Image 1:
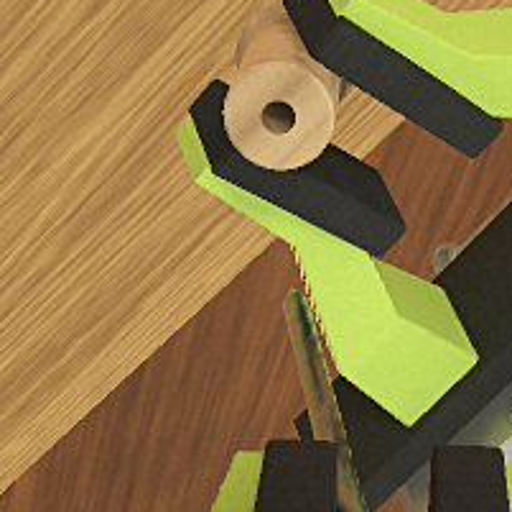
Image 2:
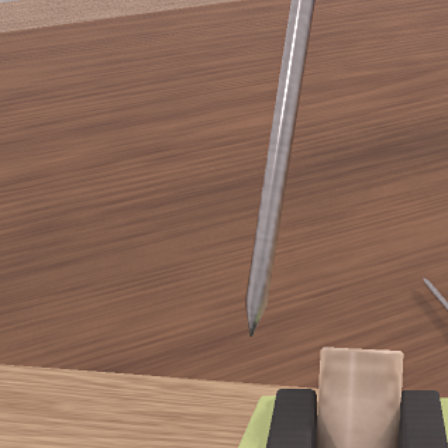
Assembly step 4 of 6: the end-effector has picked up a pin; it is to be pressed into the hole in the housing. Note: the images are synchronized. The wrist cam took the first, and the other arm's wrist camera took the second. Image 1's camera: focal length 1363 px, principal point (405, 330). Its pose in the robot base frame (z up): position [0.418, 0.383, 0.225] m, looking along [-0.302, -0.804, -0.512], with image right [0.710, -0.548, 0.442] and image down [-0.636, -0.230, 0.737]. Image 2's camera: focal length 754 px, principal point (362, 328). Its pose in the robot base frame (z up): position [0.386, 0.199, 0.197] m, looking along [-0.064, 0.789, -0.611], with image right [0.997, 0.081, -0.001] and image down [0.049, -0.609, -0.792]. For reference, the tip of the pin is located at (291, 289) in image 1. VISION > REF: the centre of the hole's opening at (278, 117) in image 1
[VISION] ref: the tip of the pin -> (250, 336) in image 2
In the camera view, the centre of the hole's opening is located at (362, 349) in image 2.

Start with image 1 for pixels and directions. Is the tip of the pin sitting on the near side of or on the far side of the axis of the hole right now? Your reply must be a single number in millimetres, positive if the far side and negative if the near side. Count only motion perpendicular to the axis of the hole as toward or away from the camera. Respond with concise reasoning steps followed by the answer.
Image 1: tip at (291, 289), hole at (278, 117)
Image 2: tip at (250, 336), hole at (362, 349)
Let g be the gap along the axis, d the offset away from image 1's camera, and s the offset to the right in image 1
s ≈ 5.7 mm
In image 1 it looks 17.3 mm out along the axis: 0.3 g + 0.95 d - 0.06 s = 17.3
In image 2 it looks 0.9 mm out along the axis: 1.0 g = 0.9
Solving: g = 0.9 mm, d = 18.3 mm
Answer: 18.3
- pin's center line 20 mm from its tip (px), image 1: (313, 371)
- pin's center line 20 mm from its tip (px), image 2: (276, 173)
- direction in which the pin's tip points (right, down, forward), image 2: [-0.17, 0.98, 0.11]
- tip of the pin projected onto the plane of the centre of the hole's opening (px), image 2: (250, 343)
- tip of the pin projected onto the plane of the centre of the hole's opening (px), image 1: (292, 286)
